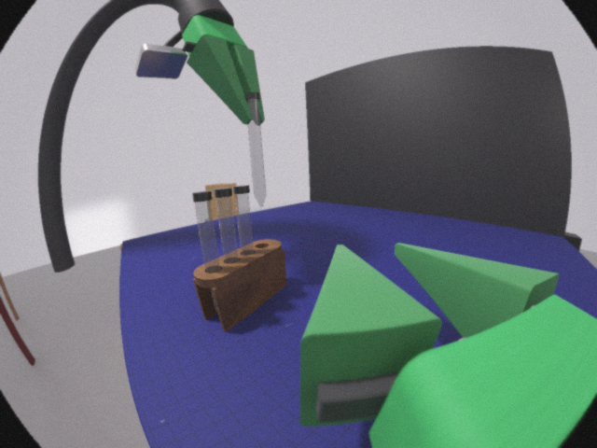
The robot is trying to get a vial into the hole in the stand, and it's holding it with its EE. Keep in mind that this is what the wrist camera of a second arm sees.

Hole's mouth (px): (261, 245)
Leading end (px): (261, 206)
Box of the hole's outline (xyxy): [254, 243, 269, 248]
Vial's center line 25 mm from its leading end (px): (258, 179)
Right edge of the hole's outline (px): (269, 245)
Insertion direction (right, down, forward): [0.04, 0.97, 0.23]
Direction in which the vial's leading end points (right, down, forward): [0.08, 0.96, 0.26]
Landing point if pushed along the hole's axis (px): (264, 244)
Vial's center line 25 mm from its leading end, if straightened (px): (259, 179)
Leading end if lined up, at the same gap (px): (258, 206)
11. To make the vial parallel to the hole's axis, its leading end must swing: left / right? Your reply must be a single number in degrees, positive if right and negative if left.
-2
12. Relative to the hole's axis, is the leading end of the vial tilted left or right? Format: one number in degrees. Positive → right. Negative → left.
2
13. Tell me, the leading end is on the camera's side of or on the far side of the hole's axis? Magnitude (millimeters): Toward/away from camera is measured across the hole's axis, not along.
Hard to tell from this view: probably between 4.0 mm to the camera's side and 9.0 mm to the far side. A closer look or another angle would help.
